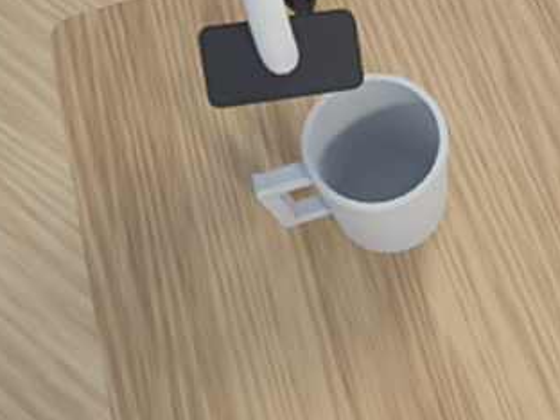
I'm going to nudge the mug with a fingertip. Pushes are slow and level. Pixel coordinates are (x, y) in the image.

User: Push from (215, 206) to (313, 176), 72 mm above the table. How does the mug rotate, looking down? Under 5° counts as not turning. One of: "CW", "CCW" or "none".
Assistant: none
